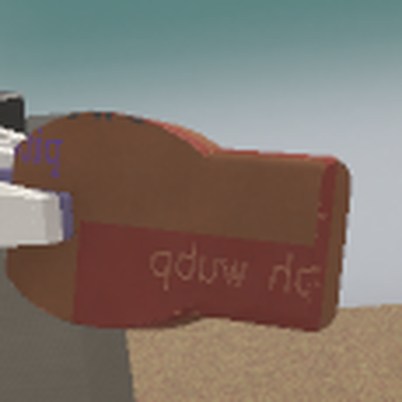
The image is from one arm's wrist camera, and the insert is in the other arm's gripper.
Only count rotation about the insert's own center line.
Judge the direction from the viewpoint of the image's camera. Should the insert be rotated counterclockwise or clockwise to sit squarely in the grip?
counterclockwise
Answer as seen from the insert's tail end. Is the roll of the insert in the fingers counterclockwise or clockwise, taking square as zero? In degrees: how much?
counterclockwise, 14°
